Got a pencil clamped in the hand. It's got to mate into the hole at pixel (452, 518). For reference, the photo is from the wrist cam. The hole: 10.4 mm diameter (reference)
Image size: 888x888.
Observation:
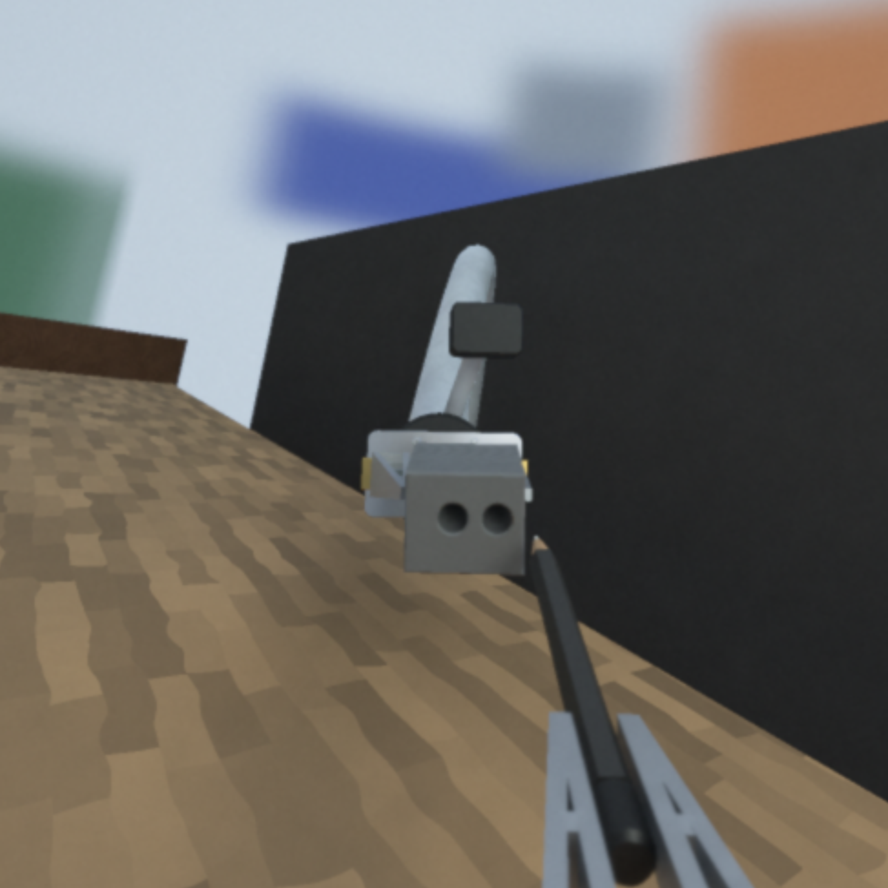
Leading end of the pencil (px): (535, 537)
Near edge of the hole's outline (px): (451, 503)
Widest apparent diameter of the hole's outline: 30 px
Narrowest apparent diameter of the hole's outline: 30 px
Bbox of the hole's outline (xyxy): [437, 503, 467, 533]
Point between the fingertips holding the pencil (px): (593, 725)
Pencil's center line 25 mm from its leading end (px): (546, 575)
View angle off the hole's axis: 22°
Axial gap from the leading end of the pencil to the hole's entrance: 2.2 mm
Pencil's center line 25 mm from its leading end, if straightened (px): (544, 573)
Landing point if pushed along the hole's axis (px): (535, 534)

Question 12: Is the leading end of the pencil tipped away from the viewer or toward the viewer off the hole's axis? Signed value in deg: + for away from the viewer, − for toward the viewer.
-1

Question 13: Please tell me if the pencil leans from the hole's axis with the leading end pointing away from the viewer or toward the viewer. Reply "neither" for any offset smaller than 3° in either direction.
neither

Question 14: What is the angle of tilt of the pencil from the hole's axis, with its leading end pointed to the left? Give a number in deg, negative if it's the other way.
1

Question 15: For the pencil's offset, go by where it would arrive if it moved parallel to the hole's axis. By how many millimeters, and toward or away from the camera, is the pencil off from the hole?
7.4 mm away from the camera.
